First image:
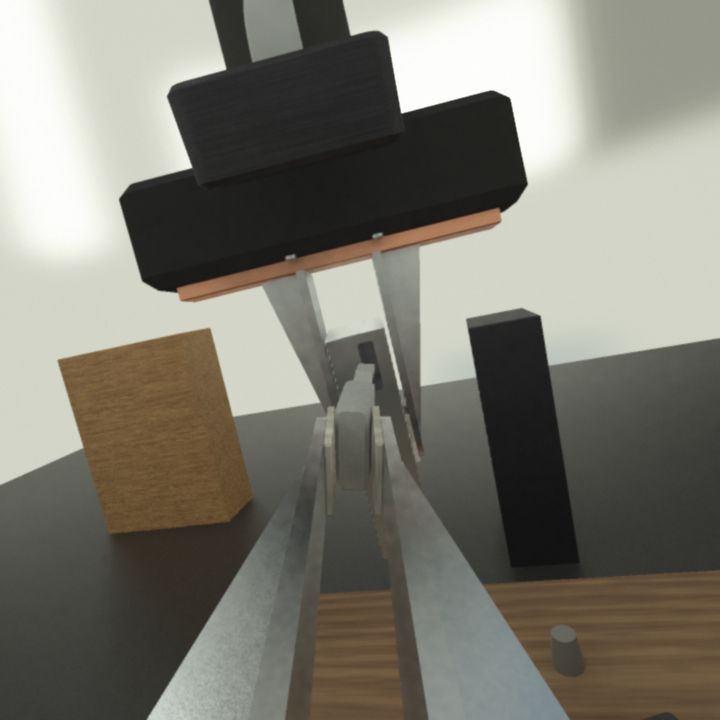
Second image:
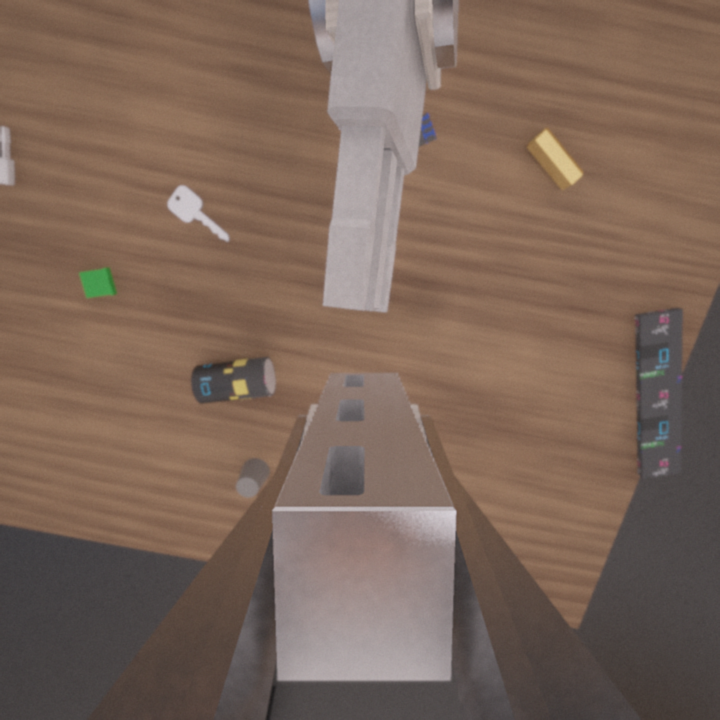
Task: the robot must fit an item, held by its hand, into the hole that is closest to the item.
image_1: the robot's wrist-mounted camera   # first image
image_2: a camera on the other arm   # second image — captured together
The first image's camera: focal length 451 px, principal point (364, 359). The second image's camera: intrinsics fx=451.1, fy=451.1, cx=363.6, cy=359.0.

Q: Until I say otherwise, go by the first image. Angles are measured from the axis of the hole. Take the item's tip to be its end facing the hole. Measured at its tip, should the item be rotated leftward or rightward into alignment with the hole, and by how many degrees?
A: Leftward, 6.4°
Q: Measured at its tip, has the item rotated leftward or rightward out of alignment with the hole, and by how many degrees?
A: Rightward, 6.4°
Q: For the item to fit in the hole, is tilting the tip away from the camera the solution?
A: Yes
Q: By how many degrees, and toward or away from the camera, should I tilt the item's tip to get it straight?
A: 2.5 degrees, away from the camera.
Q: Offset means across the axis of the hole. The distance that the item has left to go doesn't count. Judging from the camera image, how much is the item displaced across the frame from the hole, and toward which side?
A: 2.2 mm toward the left
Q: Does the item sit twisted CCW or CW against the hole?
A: It sits twisted 14.1° CW.
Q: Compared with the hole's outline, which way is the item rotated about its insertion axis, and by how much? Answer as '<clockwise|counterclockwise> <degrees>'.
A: clockwise 14.1
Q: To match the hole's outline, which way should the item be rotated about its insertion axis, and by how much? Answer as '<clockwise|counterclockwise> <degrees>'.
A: counterclockwise 14.1
